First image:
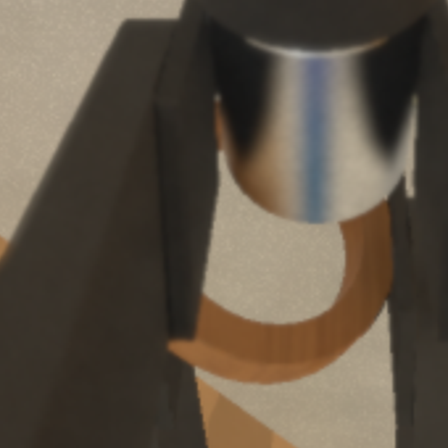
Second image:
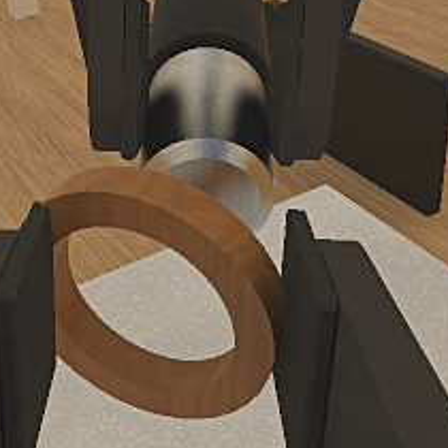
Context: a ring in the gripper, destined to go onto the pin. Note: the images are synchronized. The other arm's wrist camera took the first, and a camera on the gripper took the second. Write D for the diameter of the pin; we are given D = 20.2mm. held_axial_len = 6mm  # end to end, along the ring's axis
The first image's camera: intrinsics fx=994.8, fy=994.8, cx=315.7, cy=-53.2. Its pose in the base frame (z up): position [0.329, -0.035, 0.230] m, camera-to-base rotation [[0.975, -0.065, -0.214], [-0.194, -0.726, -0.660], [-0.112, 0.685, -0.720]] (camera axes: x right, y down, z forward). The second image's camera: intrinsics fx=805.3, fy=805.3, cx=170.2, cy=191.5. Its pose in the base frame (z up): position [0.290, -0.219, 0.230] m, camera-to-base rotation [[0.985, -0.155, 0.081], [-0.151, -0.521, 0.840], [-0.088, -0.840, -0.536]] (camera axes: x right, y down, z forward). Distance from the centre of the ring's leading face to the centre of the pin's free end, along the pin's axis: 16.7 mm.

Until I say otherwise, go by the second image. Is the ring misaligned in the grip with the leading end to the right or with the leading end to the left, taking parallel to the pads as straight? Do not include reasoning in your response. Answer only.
right
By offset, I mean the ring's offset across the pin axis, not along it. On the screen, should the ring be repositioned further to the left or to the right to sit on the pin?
It should be repositioned further to the right.
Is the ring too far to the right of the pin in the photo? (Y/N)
N
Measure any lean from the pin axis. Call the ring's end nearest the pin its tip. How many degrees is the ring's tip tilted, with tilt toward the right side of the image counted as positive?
21.6°
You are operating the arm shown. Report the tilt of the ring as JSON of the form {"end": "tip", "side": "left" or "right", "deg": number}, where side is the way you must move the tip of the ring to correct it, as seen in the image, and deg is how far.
{"end": "tip", "side": "left", "deg": 21.6}
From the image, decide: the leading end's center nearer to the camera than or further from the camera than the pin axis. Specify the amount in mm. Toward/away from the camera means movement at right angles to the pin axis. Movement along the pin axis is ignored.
0.4 mm further
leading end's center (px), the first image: (267, 219)
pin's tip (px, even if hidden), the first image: (316, 148)
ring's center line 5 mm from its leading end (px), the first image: (254, 236)
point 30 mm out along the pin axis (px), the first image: (316, 269)
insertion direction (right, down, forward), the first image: [0.00, -0.68, -0.73]
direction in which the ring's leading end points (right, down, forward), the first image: [0.37, -0.63, -0.68]
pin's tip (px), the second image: (204, 205)
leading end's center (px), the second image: (156, 284)
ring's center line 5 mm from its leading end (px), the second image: (138, 309)
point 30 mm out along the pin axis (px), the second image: (201, 364)
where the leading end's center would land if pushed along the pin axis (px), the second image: (163, 204)
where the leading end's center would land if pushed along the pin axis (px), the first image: (262, 146)
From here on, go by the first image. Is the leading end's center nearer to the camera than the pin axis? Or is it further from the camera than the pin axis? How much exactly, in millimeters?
0.6 mm further
